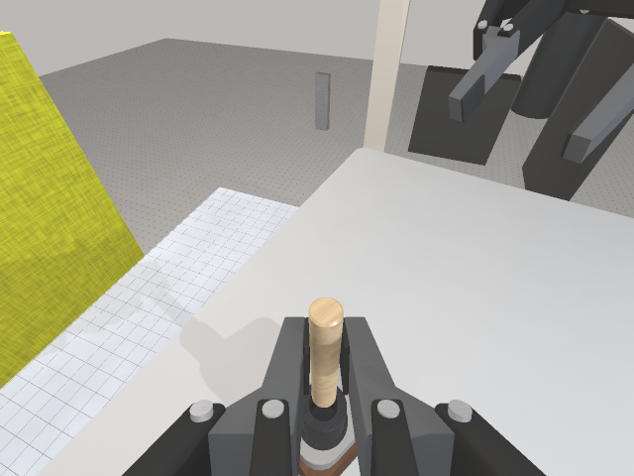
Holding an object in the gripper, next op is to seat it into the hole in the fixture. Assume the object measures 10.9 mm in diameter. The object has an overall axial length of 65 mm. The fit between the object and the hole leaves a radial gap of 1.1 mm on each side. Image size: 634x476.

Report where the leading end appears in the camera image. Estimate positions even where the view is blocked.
(323, 395)
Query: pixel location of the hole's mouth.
(323, 404)
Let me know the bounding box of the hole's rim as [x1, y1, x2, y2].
[308, 389, 337, 421]
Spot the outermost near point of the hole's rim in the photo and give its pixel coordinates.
(322, 421)
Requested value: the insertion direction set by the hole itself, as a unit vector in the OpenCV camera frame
[0.00, 0.71, 0.70]
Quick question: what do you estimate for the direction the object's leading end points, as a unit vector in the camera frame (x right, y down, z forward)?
[0.00, 0.75, 0.67]
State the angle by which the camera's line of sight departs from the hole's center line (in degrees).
17
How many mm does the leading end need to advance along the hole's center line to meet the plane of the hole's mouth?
2 mm
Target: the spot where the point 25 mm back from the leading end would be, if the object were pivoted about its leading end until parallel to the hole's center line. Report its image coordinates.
(324, 372)
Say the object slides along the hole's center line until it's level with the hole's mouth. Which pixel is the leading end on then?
(323, 397)
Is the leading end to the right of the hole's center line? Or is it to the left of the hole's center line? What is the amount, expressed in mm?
0 mm
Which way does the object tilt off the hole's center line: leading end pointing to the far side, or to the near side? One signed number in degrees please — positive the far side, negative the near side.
-3
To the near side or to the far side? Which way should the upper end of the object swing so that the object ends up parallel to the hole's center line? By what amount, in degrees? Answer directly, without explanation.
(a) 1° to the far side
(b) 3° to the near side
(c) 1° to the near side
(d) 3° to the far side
b
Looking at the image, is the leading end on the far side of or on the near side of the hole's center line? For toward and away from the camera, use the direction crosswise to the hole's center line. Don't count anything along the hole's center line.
Far side
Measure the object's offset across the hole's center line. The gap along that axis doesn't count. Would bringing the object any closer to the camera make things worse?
No
